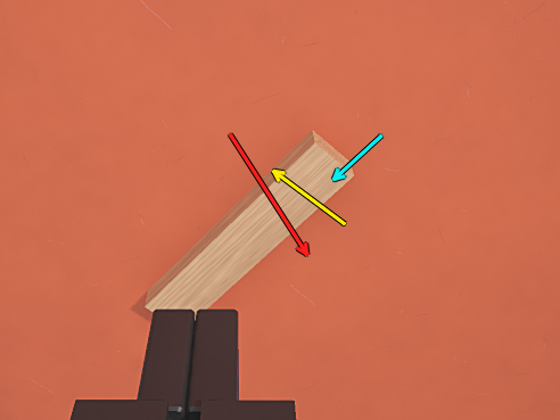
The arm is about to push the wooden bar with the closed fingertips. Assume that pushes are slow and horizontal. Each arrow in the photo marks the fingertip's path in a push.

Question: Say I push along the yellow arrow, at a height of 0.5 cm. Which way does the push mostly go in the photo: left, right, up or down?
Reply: left

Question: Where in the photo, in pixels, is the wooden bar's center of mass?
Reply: (242, 237)

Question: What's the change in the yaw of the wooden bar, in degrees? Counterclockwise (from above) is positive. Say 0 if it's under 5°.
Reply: 31
